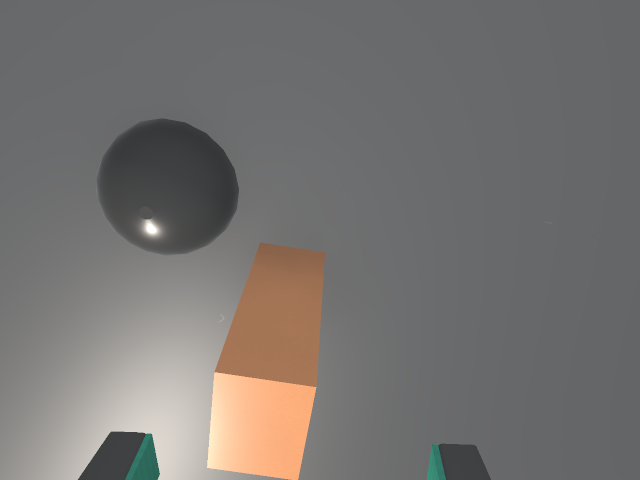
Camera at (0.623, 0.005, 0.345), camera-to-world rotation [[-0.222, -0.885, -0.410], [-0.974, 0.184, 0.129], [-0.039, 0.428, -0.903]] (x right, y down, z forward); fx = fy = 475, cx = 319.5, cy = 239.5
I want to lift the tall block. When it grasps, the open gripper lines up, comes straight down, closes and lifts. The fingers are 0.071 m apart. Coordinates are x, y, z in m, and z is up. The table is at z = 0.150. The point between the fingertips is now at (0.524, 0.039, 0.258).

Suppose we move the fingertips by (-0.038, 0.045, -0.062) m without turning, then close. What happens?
The fingers miss it, and close on air.
